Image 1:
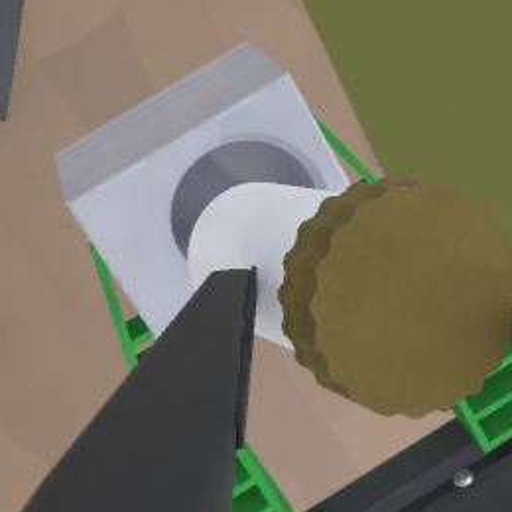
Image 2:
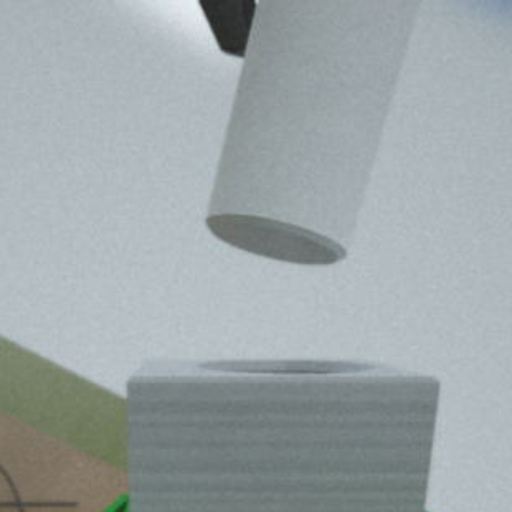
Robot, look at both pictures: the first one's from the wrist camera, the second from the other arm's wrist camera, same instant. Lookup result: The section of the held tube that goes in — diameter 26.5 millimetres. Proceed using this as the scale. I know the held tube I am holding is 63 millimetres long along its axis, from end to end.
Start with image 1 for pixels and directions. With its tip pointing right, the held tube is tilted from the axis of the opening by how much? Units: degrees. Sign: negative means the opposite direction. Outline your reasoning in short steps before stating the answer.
Tip at [256, 254]
50 mm back along its center line: [379, 289]
If it were straight, that would be at [324, 356]
The difference has a component of 58.8 px right
At about 6.62 px/mm, that's 58.8 / 6.62 = 8.9 mm
Its rear end leans asin(8.9 / 50) = 10° that way, so its tip points left
So: -10

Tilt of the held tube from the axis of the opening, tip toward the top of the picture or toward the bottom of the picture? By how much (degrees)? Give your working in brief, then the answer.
Tip at [256, 254]
50 mm back along its center line: [379, 289]
If it were straight, that would be at [324, 356]
The difference has a component of 57.0 px toward the top of the picture
At about 6.35 px/mm, that's 57.0 / 6.35 = 9.0 mm
Its rear end leans asin(9.0 / 50) = 10° that way, so its tip points toward the bottom of the picture
So: down, 10 deg

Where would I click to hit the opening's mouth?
[247, 217]

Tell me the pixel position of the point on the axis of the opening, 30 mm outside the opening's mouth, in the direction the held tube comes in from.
[280, 263]

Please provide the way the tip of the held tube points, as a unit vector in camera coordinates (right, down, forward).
[-0.43, -0.12, 0.89]

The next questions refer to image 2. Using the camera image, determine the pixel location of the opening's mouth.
[283, 365]

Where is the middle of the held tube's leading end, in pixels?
[273, 245]

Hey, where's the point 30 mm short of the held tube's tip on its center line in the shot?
[321, 65]

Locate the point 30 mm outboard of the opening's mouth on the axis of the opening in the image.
[291, 194]

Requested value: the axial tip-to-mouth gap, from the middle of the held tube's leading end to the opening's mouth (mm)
21.5 mm

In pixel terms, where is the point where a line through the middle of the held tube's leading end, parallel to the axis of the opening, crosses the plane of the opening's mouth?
[268, 365]

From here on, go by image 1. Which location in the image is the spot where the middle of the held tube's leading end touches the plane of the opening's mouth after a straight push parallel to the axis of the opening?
[234, 221]
